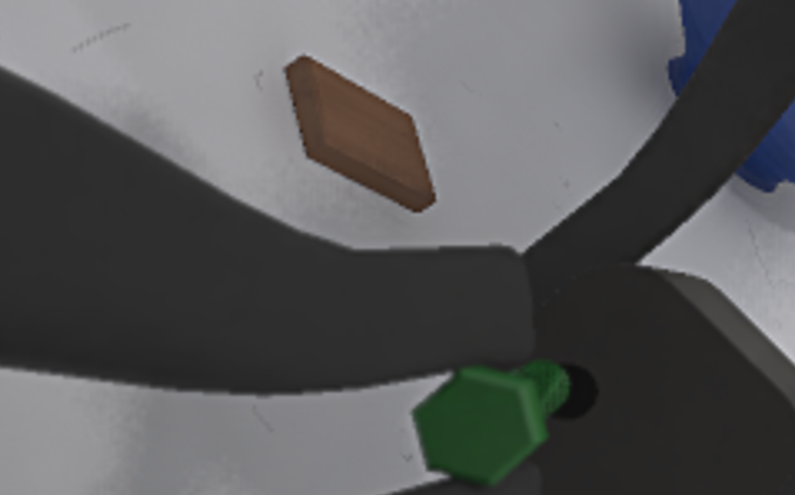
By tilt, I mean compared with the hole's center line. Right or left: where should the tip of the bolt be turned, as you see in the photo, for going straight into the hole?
right
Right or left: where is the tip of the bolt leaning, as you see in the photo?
left
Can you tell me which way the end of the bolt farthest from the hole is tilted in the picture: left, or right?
Right
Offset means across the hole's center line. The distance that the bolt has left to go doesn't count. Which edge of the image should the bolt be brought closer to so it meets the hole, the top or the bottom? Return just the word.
bottom
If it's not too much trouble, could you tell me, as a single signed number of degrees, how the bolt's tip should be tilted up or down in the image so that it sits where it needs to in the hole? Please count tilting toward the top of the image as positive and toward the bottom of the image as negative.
-2°
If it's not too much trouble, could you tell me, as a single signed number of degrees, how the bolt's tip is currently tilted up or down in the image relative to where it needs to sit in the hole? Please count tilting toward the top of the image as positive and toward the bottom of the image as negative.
+2°
